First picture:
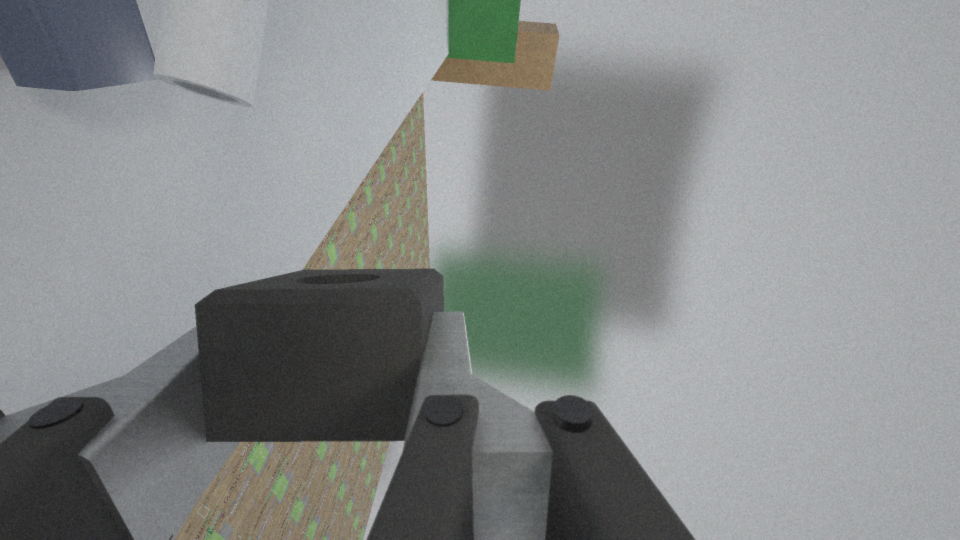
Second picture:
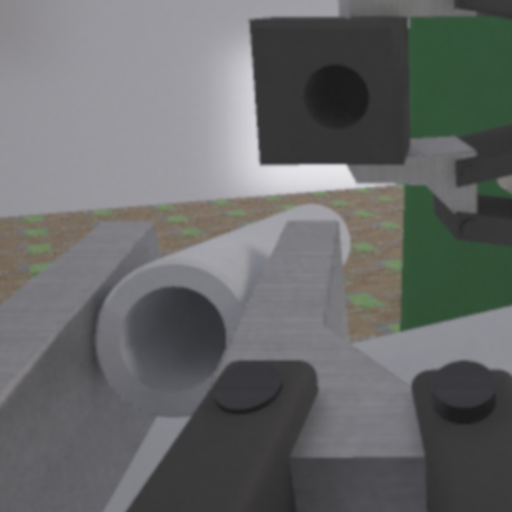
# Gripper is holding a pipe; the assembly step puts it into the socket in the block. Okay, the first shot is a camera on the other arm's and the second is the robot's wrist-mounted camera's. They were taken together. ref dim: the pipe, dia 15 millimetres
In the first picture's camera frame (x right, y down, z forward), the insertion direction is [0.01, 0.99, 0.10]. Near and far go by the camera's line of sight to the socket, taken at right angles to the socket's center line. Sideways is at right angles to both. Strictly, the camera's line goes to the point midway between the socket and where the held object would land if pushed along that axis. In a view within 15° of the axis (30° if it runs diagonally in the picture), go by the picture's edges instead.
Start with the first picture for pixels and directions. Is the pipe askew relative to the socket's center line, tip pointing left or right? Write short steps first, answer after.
Tip at (206, 91)
10 mm back along its center line: (213, 35)
If it were straight, that would be at (201, 34)
The difference has a component of 13.2 px right
At about 6.76 px/mm, that's 13.2 / 6.76 = 2.0 mm
Its rear end leans asin(2.0 / 10) = 12° that way, so its tip points left
Answer: Left

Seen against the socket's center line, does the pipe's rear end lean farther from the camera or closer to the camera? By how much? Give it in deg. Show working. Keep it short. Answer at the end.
Tip at (206, 91)
10 mm back along its center line: (213, 35)
If it were straight, that would be at (201, 34)
The difference has a component of 3.3 px closer to the camera
At about 2.6 px/mm, that's 3.3 / 2.6 = 1.3 mm
Its rear end leans asin(1.3 / 10) = 7° that way, so its tip points farther from the camera
Answer: Closer, 7°

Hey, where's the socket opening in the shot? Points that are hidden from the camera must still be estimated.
(339, 278)

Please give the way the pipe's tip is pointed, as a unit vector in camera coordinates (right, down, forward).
[-0.22, 0.97, 0.12]

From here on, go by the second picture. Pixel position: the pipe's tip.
(310, 243)

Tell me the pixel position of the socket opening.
(336, 97)

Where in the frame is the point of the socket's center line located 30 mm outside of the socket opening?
(307, 121)

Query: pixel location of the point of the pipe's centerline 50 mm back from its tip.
(219, 307)

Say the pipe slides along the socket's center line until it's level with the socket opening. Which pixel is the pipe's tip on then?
(342, 190)

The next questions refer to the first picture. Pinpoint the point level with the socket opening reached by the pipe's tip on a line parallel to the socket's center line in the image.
(220, 279)
